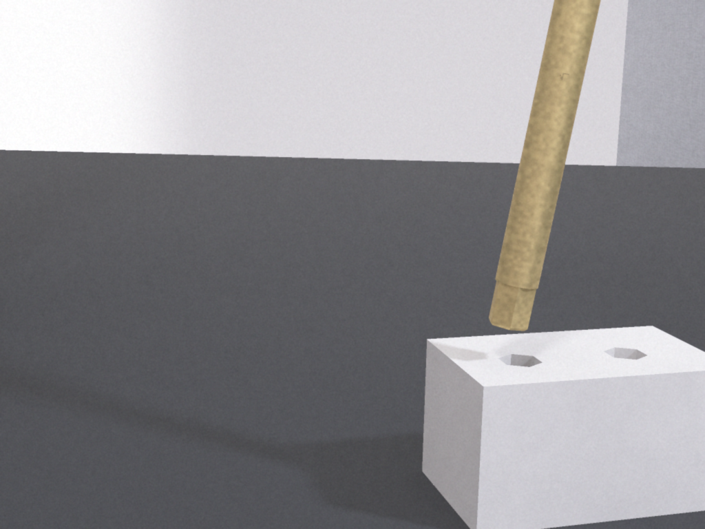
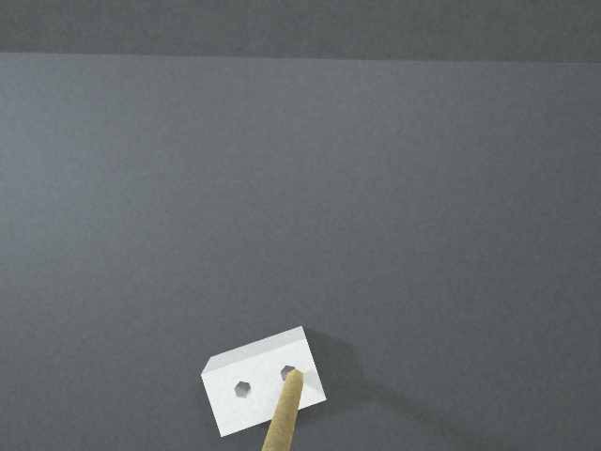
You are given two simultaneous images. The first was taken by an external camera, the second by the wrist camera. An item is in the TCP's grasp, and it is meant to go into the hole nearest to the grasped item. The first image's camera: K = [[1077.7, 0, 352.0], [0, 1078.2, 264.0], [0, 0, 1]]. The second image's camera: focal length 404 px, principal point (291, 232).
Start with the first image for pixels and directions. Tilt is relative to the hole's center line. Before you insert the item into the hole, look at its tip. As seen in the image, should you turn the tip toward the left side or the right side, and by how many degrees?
The right side, 8.8 degrees

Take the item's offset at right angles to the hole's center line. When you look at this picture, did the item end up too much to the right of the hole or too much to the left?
left

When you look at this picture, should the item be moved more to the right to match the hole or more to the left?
right

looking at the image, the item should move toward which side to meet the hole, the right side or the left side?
the right side

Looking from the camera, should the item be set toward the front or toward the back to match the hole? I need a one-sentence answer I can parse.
It should be set toward the back.

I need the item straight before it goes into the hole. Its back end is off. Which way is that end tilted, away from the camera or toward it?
Away from the camera.

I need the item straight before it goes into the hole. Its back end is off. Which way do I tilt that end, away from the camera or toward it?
Toward the camera.

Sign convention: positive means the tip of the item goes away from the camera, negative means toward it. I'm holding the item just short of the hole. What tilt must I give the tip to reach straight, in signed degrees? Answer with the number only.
4.2
